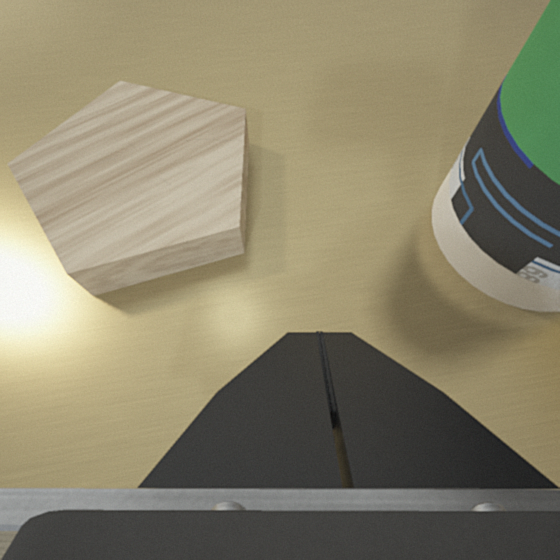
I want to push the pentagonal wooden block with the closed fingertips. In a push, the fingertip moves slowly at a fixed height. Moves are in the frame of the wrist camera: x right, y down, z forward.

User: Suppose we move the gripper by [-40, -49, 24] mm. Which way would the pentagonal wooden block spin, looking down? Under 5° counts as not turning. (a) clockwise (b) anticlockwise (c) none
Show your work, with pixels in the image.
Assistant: The push goes from [318, 338] to [191, 180].
In the image, it goes mostly up.
The center of mass is at [145, 179]. Projected to the push's height, it's at [143, 175].
The push's line passes right of the center of mass.
Pushing up, right of the center of mass, turns it counterclockwise.
Answer: b

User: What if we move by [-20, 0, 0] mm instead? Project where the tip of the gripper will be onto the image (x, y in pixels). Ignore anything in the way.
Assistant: [246, 338]
